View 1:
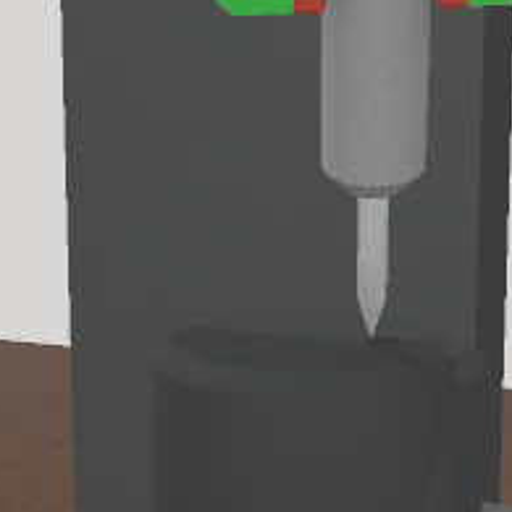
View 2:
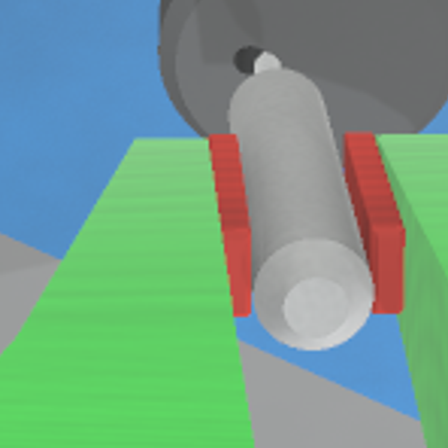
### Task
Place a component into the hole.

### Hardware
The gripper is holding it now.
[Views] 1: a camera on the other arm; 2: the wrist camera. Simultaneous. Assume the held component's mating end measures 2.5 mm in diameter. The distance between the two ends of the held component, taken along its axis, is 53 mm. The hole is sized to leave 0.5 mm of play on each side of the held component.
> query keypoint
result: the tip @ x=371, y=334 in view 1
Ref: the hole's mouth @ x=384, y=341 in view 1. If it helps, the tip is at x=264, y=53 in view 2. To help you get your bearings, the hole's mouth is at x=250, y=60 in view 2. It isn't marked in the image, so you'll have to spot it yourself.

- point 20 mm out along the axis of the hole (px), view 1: x=389, y=117
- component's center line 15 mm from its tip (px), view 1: x=373, y=178
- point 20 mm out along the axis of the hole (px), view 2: x=255, y=197
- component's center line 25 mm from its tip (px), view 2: x=284, y=152
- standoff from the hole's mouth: 1 mm
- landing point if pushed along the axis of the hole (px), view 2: x=264, y=47
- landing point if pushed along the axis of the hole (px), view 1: x=371, y=344

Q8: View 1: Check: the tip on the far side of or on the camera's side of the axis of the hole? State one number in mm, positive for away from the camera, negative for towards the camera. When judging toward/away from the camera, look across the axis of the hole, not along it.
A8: -2

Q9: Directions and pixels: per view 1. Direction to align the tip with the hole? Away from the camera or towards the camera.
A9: away

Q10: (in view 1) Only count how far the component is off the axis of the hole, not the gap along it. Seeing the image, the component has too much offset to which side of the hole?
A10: The left

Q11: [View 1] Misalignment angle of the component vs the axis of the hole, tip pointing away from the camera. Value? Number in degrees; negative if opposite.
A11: 17.9

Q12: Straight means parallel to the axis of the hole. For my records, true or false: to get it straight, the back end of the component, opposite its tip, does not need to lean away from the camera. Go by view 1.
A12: False

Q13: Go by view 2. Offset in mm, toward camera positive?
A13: 1 mm

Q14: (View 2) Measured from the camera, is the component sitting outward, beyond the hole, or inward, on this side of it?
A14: Inward
